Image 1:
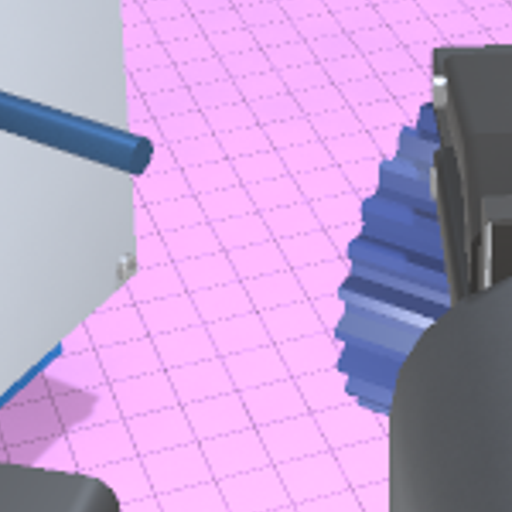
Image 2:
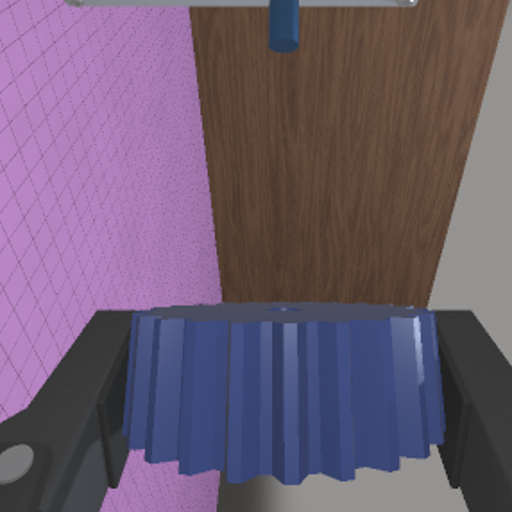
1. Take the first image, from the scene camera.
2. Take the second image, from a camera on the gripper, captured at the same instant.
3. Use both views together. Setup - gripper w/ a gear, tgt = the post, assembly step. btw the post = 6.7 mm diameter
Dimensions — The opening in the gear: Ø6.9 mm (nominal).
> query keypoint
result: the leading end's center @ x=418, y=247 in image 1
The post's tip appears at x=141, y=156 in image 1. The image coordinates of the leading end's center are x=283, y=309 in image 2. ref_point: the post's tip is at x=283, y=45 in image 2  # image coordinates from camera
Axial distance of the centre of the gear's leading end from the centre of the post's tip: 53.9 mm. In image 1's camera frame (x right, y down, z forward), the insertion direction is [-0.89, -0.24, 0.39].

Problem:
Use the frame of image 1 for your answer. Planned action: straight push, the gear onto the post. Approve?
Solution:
Yes. It's lined up and straight, so slide it straight on.
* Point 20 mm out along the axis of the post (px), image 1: x=240, y=189
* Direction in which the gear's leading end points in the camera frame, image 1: [-0.89, -0.24, 0.40]
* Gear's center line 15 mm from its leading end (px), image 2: x=284, y=400
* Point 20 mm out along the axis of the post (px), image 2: x=283, y=133
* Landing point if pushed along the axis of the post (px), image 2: x=283, y=45
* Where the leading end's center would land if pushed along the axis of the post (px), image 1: x=141, y=156
